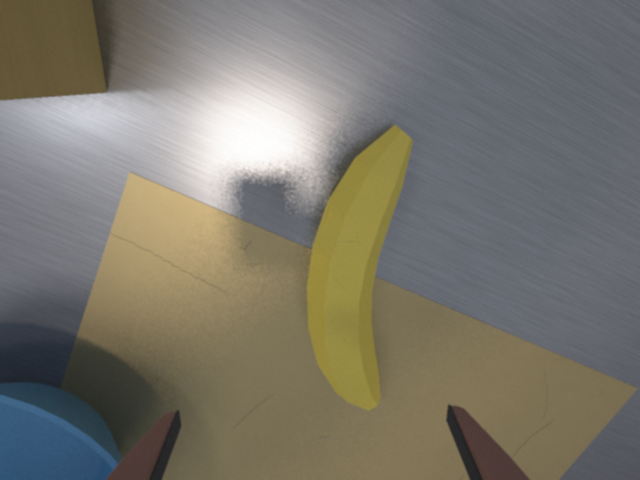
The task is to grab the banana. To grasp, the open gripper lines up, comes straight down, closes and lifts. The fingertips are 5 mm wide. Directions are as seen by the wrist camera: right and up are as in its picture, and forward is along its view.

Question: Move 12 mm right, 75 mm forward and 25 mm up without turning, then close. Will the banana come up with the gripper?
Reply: Yes.
